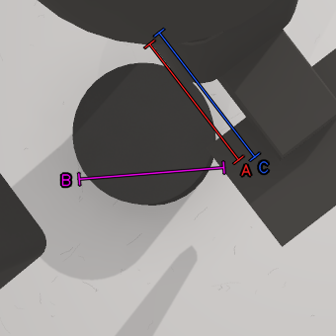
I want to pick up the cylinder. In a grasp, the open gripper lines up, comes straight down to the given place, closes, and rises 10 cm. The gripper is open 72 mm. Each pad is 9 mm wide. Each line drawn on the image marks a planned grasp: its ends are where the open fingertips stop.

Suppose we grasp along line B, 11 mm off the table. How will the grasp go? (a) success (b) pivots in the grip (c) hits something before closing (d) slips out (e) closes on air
a
